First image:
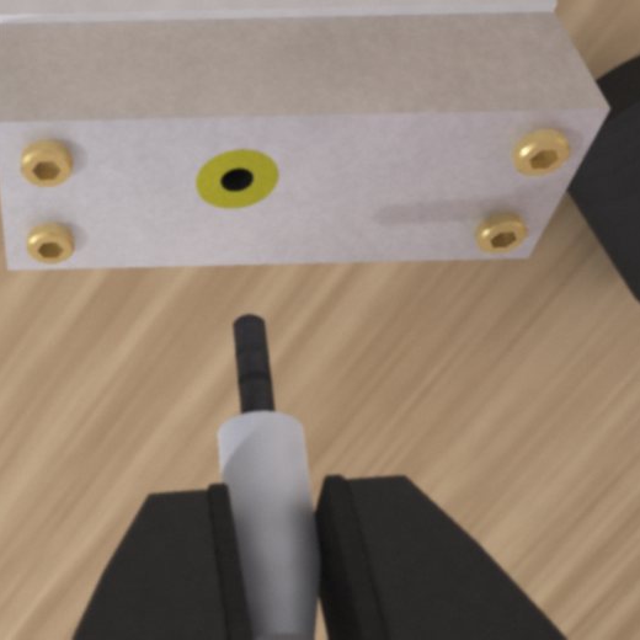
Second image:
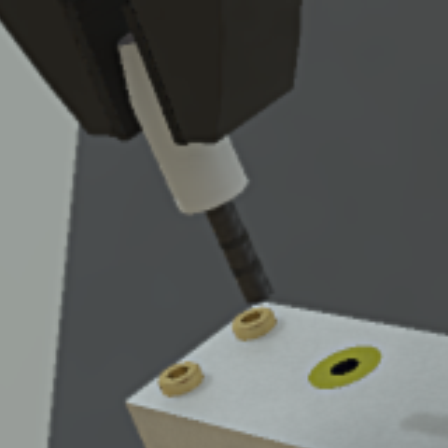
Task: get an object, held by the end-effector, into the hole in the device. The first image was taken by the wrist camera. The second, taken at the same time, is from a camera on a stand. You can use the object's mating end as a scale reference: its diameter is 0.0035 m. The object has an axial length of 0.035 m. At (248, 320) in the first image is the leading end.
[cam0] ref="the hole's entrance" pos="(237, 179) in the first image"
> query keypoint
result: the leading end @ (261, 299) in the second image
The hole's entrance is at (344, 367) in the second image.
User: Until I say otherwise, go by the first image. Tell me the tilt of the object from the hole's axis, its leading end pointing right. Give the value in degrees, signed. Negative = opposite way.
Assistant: +3
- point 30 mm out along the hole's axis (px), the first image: (278, 408)
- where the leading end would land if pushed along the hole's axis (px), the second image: (303, 402)
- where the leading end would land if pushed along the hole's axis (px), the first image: (232, 225)
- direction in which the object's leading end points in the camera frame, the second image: [0.39, 0.87, 0.29]
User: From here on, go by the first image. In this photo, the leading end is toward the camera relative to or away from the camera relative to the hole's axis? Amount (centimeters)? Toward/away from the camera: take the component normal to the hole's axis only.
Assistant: away, 0.7 cm
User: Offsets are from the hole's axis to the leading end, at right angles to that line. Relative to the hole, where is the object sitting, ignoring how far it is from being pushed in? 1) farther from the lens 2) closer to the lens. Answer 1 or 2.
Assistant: 1
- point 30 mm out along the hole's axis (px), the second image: (256, 148)
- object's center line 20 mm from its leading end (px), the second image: (192, 149)
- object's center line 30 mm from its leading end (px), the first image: (276, 590)
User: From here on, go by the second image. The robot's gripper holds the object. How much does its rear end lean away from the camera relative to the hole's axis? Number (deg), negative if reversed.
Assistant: +2
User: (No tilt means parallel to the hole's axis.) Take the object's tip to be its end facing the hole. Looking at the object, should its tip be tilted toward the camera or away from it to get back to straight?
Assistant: away
